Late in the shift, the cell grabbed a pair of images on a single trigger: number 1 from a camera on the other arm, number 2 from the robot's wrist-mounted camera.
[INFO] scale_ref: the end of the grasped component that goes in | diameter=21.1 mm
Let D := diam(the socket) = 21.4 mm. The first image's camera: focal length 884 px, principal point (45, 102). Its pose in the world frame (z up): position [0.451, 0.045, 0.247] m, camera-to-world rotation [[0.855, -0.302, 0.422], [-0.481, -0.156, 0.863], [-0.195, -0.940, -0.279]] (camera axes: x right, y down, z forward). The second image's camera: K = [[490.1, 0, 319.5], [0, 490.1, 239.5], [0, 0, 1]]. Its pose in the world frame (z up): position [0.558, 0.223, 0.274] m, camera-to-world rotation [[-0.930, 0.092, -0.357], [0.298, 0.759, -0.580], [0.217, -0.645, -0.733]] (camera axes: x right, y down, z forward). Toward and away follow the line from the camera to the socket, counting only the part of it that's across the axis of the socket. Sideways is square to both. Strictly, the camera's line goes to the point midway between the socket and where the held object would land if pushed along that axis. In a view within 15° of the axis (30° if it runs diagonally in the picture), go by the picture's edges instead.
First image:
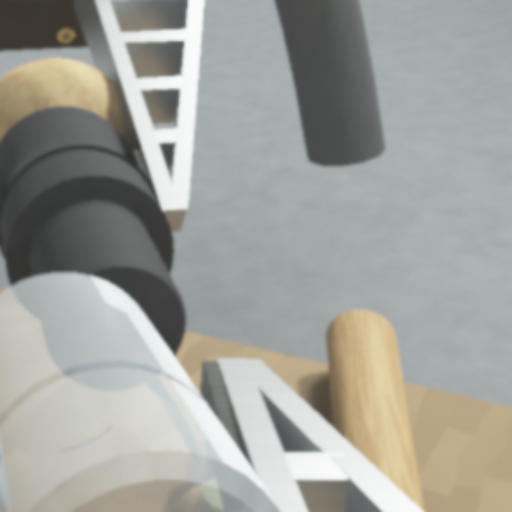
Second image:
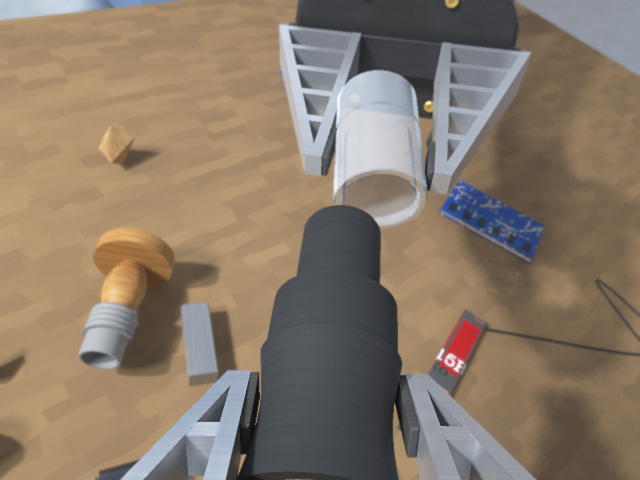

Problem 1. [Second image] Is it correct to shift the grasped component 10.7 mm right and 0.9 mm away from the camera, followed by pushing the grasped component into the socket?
No. Swing the grasped component's back end 3° right and 6° away from the camera, pivoting on its tip. Then make that move, and slide it straight in.

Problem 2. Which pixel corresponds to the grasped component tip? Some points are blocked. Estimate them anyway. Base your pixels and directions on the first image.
(117, 330)

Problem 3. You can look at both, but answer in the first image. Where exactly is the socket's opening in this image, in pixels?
(57, 370)

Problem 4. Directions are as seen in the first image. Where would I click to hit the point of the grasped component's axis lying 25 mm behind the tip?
(90, 257)

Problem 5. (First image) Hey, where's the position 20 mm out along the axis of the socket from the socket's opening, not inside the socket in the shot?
(35, 312)

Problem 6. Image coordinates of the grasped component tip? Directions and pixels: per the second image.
(342, 231)

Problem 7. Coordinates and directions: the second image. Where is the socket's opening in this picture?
(380, 201)

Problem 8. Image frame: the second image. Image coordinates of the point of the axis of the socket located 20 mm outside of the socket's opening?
(382, 259)

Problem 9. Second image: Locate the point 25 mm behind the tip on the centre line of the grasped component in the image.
(335, 307)

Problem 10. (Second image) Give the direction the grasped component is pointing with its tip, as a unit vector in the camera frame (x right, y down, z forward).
[0.10, -0.74, 0.67]

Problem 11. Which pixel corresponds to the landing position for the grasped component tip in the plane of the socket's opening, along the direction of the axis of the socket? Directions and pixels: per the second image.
(343, 200)

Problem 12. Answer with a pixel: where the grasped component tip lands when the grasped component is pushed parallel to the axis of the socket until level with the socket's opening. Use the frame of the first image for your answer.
(137, 364)
